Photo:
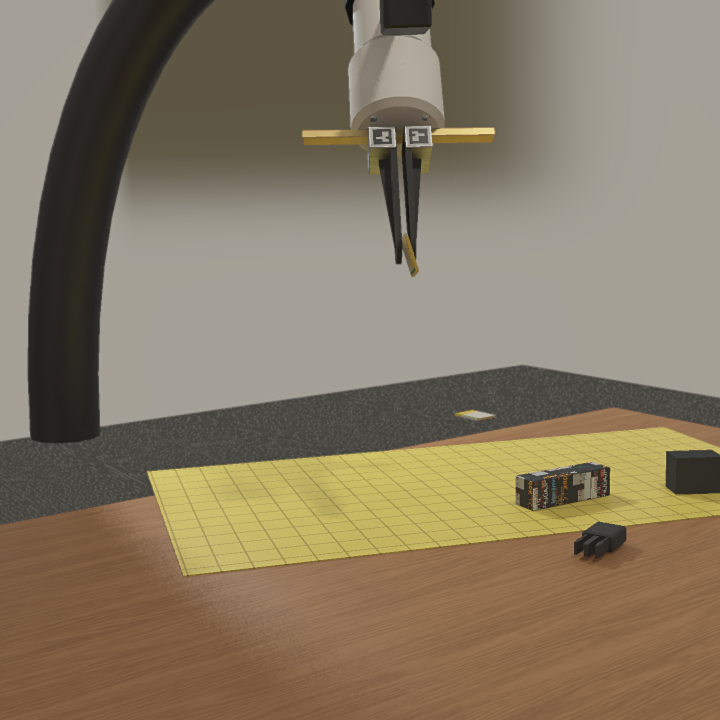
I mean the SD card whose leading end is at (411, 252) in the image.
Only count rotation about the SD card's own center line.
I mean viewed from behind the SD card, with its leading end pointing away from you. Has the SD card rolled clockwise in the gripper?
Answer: yes
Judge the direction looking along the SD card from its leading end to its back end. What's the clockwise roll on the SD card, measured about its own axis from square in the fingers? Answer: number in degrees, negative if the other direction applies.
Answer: -16
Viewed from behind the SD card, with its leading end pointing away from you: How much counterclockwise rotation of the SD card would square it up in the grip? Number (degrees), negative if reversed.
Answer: 16
